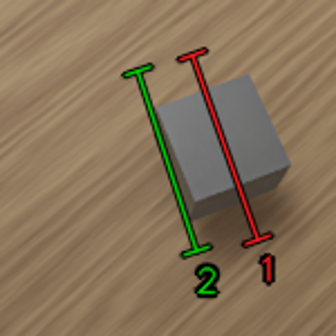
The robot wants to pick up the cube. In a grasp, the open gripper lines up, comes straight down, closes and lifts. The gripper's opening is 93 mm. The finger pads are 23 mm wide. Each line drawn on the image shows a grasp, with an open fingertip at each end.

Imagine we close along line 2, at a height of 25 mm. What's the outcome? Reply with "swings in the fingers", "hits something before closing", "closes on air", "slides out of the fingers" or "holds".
holds
